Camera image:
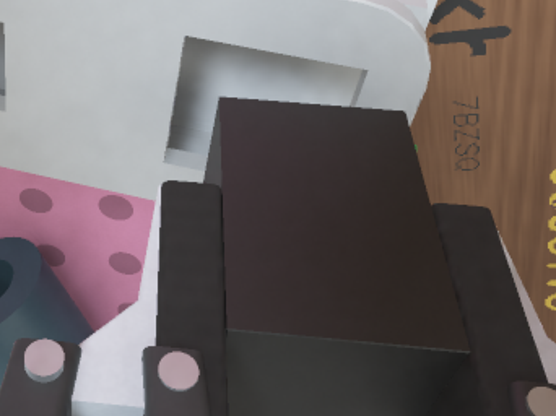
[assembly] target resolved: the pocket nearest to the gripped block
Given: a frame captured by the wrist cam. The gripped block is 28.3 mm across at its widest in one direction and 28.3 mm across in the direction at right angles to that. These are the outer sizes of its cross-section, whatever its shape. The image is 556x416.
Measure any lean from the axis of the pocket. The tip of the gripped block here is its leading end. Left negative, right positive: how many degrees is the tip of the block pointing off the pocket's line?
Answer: -9°
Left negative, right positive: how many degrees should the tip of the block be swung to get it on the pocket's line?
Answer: 9°
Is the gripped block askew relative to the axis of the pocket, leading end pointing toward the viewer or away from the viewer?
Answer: toward
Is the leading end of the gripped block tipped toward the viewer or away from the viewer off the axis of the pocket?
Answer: toward
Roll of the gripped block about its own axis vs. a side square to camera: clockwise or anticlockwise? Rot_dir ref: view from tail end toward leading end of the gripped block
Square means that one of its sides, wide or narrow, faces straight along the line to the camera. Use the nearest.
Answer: clockwise
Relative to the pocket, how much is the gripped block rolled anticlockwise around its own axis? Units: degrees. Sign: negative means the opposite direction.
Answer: +1
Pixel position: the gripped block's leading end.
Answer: (293, 164)
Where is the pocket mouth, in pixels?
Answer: (257, 120)
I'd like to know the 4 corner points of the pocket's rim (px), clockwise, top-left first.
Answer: (184, 35), (368, 70), (322, 196), (163, 162)
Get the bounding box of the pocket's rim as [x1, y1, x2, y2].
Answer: [163, 35, 368, 196]
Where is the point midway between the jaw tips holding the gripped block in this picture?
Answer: (305, 247)
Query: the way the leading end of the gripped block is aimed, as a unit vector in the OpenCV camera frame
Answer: [0.09, -0.70, 0.71]
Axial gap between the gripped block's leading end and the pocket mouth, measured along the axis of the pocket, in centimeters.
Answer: 1.07 cm
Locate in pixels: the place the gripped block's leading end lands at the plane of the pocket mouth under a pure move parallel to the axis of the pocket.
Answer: (296, 123)
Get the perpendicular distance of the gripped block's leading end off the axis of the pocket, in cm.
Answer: 0.68 cm
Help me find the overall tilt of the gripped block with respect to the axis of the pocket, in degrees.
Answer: 10°
